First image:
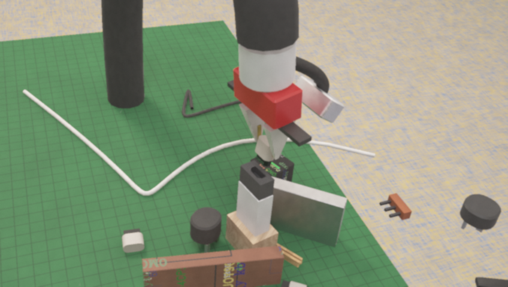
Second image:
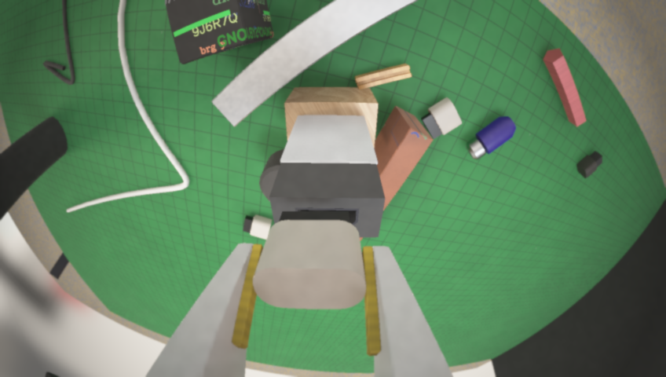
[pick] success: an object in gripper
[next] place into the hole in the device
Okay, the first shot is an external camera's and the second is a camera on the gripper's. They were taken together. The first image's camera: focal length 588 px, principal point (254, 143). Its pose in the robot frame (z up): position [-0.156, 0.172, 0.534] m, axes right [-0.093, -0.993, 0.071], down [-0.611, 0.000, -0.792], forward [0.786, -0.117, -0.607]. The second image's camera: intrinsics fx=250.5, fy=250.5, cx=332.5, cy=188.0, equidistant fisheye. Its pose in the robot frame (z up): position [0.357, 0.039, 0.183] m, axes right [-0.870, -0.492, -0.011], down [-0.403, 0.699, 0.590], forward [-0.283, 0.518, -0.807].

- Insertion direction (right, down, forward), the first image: [-0.07, 0.79, 0.61]
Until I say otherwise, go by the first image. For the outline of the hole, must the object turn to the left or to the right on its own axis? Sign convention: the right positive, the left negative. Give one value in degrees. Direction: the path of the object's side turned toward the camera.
-1
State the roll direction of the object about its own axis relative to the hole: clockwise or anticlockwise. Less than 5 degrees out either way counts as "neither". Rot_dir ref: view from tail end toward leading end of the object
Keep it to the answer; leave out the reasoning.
neither
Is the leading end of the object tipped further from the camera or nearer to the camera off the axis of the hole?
Nearer
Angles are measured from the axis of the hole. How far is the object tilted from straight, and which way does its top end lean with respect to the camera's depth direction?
6 degrees, top end away from the camera
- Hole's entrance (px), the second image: (327, 219)
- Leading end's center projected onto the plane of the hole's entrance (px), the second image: (317, 201)
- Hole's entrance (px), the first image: (257, 172)
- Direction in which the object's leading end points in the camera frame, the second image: [0.00, -0.43, 0.90]
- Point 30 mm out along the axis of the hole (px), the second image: (324, 294)
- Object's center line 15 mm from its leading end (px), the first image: (265, 150)
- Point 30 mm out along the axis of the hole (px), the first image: (259, 150)
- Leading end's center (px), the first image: (262, 161)
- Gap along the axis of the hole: 0.0098 m
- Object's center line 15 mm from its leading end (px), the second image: (312, 255)
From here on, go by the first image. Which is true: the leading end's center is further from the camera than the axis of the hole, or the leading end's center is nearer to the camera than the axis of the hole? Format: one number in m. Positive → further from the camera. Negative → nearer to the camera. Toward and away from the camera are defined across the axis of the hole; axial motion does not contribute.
0.0073
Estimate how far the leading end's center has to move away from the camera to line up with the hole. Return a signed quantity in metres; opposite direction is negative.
-0.0073
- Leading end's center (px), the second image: (315, 222)
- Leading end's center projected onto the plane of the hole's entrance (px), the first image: (261, 168)
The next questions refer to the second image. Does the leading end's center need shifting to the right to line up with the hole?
Yes
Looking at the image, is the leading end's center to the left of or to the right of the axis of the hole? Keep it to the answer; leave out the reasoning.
Left
